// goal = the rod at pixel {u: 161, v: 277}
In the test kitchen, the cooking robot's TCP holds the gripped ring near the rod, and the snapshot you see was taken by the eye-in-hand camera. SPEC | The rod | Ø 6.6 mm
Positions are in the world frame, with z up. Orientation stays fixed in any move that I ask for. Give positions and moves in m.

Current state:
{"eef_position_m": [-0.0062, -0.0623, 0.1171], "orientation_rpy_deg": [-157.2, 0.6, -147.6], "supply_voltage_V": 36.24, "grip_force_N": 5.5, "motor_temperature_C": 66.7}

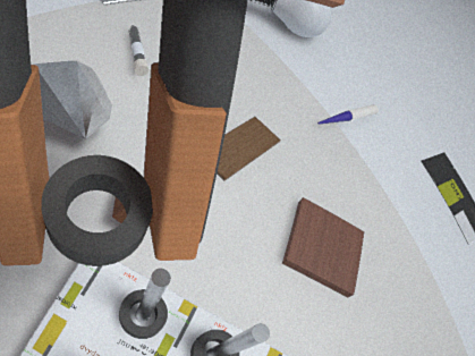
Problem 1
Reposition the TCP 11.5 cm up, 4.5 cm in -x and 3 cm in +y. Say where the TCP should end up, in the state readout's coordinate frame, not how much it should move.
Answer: [-0.0512, -0.0323, 0.2321]
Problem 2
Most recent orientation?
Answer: [-157.2, 0.6, -147.6]
